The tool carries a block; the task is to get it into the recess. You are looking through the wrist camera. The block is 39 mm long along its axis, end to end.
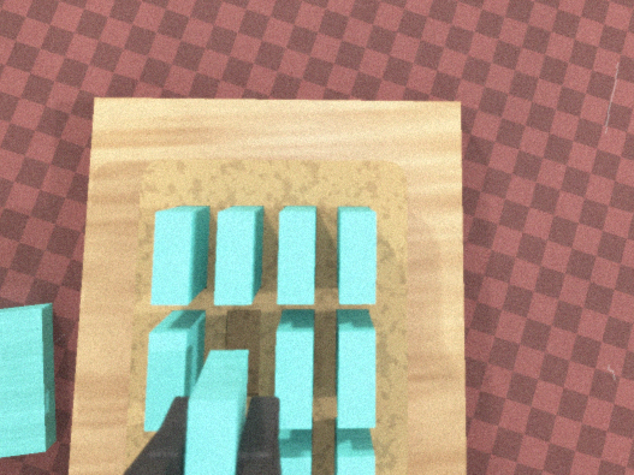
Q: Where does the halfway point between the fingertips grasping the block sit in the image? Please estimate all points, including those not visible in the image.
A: [226, 414]
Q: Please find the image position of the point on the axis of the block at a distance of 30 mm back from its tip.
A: [214, 447]
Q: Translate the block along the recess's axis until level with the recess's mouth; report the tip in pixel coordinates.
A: [241, 365]
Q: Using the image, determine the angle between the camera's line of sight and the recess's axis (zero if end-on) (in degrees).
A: 14°
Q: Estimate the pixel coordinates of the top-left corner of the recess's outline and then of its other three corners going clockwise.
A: [226, 309], [260, 309], [258, 395], [223, 396]
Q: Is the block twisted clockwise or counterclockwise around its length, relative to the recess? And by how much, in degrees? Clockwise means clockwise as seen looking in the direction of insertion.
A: Clockwise, 1°
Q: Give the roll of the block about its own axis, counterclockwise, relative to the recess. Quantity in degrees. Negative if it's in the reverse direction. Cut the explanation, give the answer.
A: -1
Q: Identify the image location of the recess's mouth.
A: [242, 352]
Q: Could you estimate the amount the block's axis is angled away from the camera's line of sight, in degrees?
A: 16°
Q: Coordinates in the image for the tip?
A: [227, 399]
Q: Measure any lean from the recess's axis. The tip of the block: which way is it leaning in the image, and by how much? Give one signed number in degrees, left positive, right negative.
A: 3°
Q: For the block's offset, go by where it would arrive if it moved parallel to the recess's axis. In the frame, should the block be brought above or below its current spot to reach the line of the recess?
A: Above
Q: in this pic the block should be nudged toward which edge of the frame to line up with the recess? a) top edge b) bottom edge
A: a
